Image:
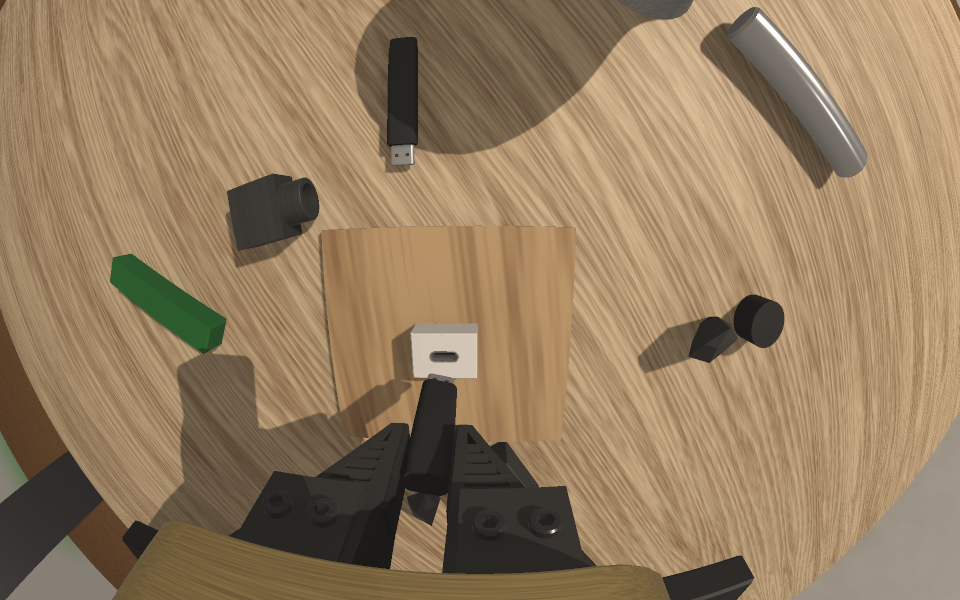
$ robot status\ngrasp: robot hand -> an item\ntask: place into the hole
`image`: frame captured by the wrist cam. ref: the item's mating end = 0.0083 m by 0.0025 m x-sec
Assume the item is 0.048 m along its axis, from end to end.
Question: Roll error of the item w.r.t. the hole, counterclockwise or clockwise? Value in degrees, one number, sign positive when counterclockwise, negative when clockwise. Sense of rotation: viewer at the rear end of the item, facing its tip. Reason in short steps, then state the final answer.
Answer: Across its tip, its midline runs from (428, 375) to (453, 381)
Matched to the hole, that would run from (427, 378) to (454, 378)
So it's rolled about 13° clockwise
Answer: -13

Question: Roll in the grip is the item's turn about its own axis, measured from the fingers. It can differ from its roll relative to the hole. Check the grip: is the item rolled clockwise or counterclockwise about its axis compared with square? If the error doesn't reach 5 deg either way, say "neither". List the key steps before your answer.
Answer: Across its tip, its midline runs from (428, 375) to (453, 381)
Square in the fingers, that would run from (427, 378) to (454, 378)
So it's rolled about 13° clockwise
Answer: clockwise

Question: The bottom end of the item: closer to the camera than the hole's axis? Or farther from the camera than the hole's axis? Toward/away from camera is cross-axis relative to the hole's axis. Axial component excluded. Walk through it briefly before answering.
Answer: Tip at (440, 378), hole at (444, 356)
Gap along the axis ≈ 9.5 mm
Pushed straight in, it lands at (443, 366)
Its miss has a component of 9.5 px farther from the camera
Scale that way ≈ 2.75 px/mm
Offset = 9.5 / 2.75 = 3.5 mm
Answer: farther

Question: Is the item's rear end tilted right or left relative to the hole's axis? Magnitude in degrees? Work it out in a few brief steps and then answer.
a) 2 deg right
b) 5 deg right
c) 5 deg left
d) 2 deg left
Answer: Tip at (440, 378)
30 mm back along its center line: (432, 434)
If it were straight, that would be at (429, 430)
The difference has a component of 4.7 px right
At about 4.17 px/mm, that's 4.7 / 4.17 = 1.1 mm
Its rear end leans asin(1.1 / 30) = 2° that way, so its tip points left
Answer: a

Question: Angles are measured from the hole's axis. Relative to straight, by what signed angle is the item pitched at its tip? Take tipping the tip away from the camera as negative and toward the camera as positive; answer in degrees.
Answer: +2°
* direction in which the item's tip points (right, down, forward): [-0.03, -0.27, 0.96]
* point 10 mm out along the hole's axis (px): (441, 368)
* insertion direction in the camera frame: [0.00, -0.22, 0.97]
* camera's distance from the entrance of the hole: 12.6 cm
